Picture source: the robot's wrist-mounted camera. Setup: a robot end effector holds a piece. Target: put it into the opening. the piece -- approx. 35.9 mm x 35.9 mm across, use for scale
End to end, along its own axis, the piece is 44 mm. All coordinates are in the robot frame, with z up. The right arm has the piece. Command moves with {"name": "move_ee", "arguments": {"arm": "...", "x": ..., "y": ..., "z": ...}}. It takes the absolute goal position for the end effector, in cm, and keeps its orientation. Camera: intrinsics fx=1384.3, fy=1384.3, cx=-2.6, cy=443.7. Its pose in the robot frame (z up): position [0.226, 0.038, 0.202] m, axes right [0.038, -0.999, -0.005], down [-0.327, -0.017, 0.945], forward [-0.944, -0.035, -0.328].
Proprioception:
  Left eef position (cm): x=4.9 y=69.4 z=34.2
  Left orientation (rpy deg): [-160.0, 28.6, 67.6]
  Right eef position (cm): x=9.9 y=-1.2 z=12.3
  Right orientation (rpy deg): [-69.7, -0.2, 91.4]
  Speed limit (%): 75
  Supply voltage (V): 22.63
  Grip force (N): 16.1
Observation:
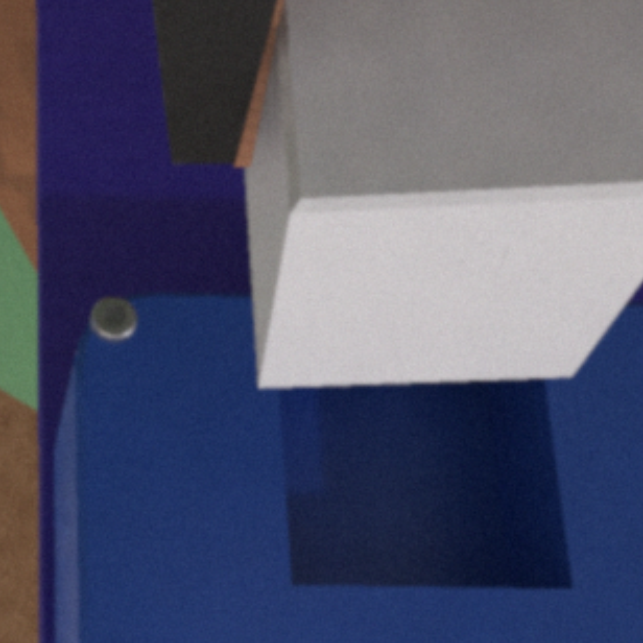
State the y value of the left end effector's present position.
69.4
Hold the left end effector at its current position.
{"name": "move_ee", "arguments": {"arm": "left", "x": 4.9, "y": 69.4, "z": 34.2}}
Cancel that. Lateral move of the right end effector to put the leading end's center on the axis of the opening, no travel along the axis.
{"name": "move_ee", "arguments": {"arm": "right", "x": 9.9, "y": -2.3, "z": 13.8}}
